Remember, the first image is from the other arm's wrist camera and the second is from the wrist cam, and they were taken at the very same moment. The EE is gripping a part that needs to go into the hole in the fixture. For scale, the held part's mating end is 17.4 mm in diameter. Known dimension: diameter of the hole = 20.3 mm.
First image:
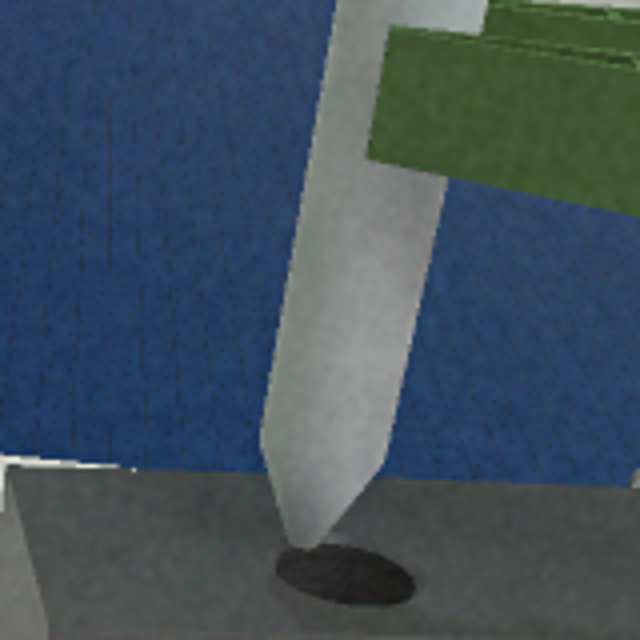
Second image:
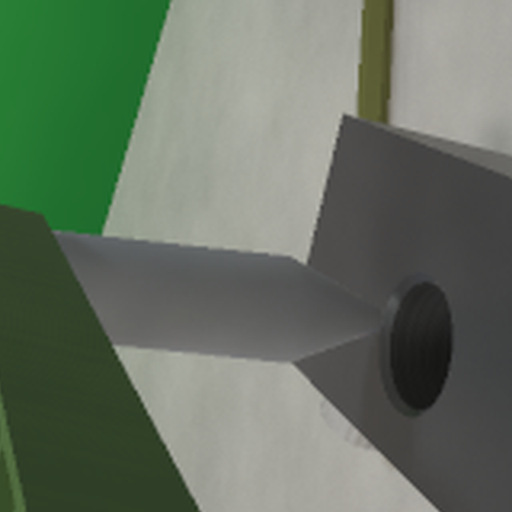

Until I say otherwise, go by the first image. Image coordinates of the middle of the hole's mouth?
(346, 568)

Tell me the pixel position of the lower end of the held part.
(303, 540)

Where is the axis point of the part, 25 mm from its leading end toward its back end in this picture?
(334, 387)

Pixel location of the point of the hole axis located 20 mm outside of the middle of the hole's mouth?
(371, 440)

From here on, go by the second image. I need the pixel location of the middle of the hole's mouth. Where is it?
(413, 343)

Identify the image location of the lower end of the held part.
(376, 318)

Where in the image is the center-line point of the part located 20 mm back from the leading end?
(261, 306)

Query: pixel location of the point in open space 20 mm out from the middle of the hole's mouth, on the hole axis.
(299, 316)

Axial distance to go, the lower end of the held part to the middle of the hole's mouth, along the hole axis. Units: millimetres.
3.7 mm

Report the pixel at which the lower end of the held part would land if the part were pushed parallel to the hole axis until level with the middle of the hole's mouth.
(396, 322)

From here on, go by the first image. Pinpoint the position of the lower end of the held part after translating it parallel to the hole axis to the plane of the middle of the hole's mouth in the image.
(299, 563)

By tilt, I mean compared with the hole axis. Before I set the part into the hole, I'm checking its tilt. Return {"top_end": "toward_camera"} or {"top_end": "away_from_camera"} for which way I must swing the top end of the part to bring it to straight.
{"top_end": "away_from_camera"}

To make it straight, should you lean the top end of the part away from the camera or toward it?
away

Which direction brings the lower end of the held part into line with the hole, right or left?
Right

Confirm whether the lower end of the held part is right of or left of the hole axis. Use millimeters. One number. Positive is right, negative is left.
-6.8

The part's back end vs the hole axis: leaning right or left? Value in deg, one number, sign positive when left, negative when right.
-1

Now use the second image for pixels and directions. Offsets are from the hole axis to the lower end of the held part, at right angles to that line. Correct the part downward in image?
Yes
